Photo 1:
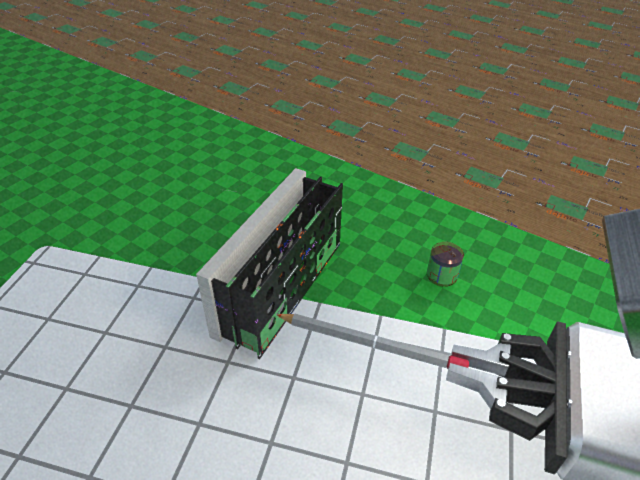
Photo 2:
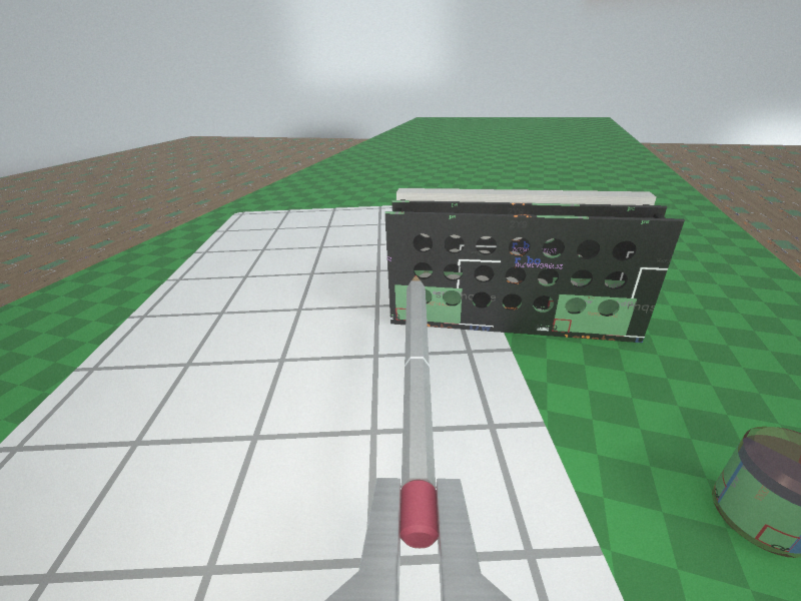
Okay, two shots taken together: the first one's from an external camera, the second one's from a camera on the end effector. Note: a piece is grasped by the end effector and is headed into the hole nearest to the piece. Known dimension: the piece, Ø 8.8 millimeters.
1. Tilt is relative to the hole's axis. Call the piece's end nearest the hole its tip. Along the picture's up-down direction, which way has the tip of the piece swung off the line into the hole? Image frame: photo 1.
Downward

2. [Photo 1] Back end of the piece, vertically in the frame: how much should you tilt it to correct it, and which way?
7°, down

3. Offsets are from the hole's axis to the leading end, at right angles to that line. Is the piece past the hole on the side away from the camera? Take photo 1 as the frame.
No

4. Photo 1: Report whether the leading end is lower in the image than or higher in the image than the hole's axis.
lower

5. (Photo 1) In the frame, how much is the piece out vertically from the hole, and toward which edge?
2.3 mm, toward the bottom edge

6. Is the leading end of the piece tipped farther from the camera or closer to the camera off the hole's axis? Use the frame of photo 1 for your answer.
closer

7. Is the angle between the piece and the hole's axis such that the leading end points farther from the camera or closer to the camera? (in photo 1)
closer
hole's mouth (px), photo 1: [271, 308]
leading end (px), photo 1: [277, 314]
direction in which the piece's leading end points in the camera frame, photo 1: [-0.95, -0.22, 0.22]
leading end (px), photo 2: [415, 276]
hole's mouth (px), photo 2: [422, 270]
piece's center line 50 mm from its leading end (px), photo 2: [416, 335]
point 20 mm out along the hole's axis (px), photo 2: [417, 290]
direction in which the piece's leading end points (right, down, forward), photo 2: [0.04, -0.50, 0.87]
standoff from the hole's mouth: 6.5 mm
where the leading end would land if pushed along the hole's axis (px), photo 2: [417, 270]
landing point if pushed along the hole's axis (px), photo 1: [268, 311]

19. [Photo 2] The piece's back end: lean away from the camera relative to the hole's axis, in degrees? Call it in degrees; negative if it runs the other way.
-2

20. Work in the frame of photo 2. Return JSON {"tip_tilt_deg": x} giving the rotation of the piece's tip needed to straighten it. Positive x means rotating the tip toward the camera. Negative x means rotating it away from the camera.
{"tip_tilt_deg": 2}
